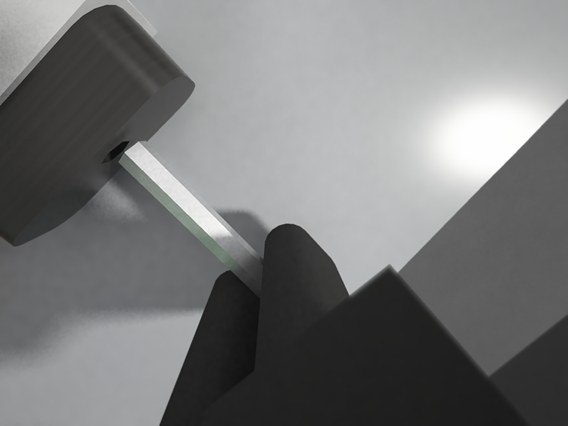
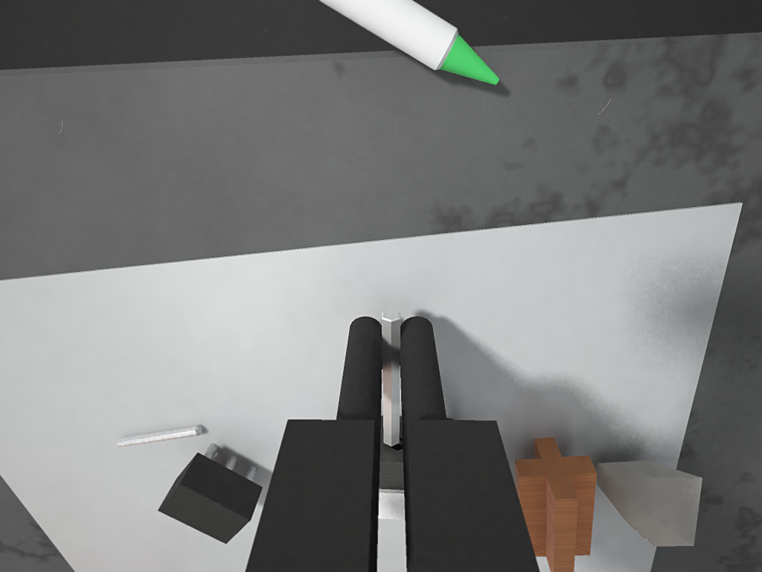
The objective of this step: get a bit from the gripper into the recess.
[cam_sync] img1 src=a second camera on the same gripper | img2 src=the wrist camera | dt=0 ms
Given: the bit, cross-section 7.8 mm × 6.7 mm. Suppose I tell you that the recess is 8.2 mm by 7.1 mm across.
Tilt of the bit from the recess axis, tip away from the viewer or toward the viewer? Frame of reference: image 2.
away
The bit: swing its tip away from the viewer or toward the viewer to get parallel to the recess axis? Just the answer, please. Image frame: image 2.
toward
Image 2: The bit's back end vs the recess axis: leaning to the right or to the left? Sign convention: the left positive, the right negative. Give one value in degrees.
-1
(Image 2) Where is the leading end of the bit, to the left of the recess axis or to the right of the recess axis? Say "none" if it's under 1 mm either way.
left
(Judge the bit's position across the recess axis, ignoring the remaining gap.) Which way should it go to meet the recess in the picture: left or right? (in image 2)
Right
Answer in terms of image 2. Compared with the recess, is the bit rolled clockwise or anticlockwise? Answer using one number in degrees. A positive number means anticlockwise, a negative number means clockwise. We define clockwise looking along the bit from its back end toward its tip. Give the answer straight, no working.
3
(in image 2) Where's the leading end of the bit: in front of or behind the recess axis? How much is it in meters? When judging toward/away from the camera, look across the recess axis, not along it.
0.000 m
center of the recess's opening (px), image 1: (115, 152)
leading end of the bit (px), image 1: (130, 149)
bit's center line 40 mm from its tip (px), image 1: (251, 268)
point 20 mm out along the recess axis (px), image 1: (182, 213)
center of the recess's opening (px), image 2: (397, 443)
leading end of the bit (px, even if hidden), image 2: (391, 439)
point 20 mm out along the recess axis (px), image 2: (397, 408)
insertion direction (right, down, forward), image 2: [0.03, 0.89, 0.45]
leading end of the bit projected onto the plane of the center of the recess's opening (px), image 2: (391, 442)
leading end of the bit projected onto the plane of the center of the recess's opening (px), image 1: (124, 143)
